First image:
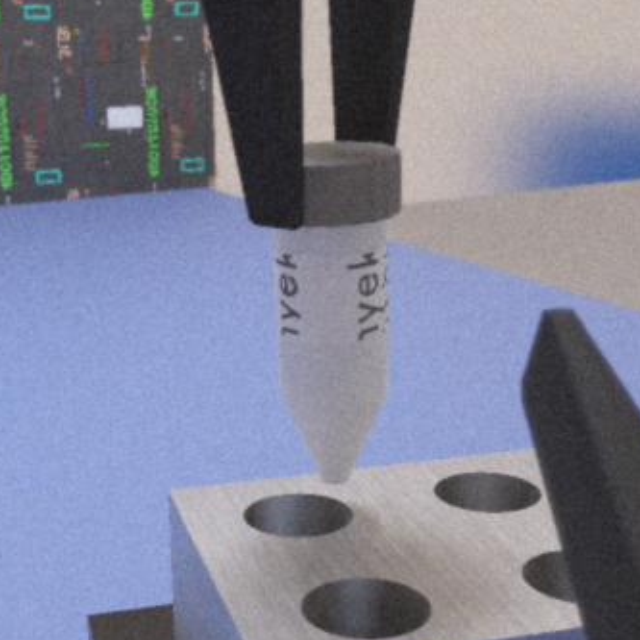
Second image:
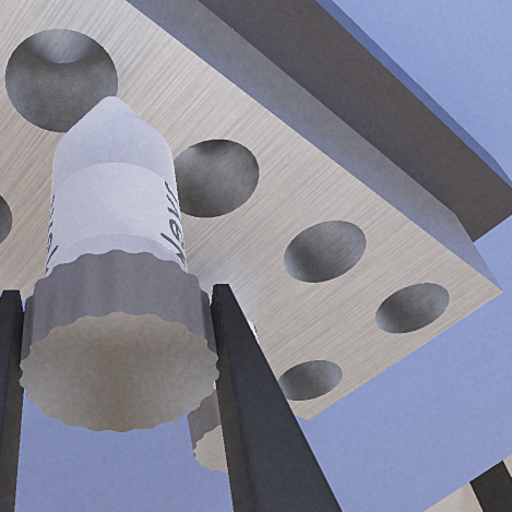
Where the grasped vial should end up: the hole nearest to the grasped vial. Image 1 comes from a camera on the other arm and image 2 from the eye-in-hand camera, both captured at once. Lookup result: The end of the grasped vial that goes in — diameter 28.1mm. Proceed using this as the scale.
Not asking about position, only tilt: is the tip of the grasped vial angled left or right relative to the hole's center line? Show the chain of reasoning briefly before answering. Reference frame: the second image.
Tip at (111, 108)
50 mm back along its center line: (116, 239)
If it were straight, that would be at (128, 237)
The difference has a component of 13.0 px left
At about 4.77 px/mm, that's 13.0 / 4.77 = 2.7 mm
Its tail end leans asin(2.7 / 50) = 3° that way, so its tip points right
Final answer: right
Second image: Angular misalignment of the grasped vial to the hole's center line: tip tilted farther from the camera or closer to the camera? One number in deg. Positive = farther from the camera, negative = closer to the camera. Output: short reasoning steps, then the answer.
If it were straight, the grasped vial would be seen about 31° from end-on
It's seen about 32° from end-on
Its tail end leans 32 - 31 = 1° farther from the camera, so its tip points closer to the camera
Final answer: -1
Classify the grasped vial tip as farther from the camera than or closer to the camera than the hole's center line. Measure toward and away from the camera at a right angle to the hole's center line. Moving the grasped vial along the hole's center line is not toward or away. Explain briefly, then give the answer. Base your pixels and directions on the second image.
The second image: tip at (111, 108), hole at (62, 83)
The first image: tip at (335, 479), hole at (298, 514)
Let g be the gap along the axis, d the offset away from the second image's camera, and s the offset to the right in the second image
s ≈ 12.1 mm
In the second image it looks 6.0 mm out along the axis: 0.49 g + 0.87 d - 0.06 s = 6.0
In the first image it looks 9.3 mm out along the axis: 0.92 g - 0.22 d + 0.33 s = 9.3
Solving: g = 6.7 mm, d = 4.0 mm
Final answer: farther
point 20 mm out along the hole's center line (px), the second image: (64, 127)
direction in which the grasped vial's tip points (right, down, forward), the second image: [-0.07, -0.76, 0.65]
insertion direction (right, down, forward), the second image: [-0.13, -0.75, 0.65]
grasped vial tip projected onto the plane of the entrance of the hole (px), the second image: (109, 94)
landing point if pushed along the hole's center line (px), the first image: (335, 502)
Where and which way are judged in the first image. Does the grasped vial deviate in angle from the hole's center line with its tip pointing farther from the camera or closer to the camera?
farther
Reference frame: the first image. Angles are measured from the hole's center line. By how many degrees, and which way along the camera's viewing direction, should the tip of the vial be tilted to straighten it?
3° toward the camera
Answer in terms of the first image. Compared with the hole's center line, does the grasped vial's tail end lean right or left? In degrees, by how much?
left, 1°
